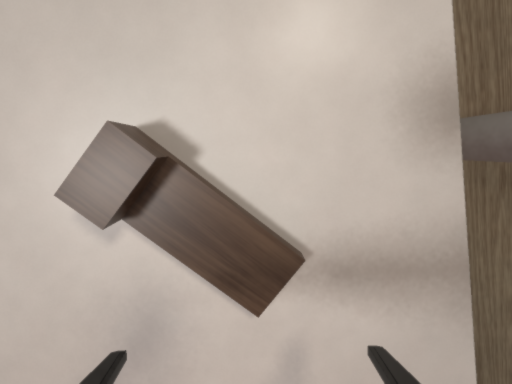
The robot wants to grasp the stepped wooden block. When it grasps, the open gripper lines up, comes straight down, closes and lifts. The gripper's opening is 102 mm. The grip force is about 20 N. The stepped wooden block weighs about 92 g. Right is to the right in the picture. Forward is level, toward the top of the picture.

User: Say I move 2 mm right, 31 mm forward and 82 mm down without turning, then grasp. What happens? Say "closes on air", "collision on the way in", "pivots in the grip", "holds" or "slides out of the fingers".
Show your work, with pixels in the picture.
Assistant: Open fingertips: (173, 232) and (325, 230)
Their height above the table: 6 mm
Way in: a finger hits the stepped wooden block at (167, 239).
Answer: collision on the way in

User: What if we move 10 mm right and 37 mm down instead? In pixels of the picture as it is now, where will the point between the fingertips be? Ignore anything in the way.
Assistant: (267, 308)

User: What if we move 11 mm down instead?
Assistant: (248, 336)
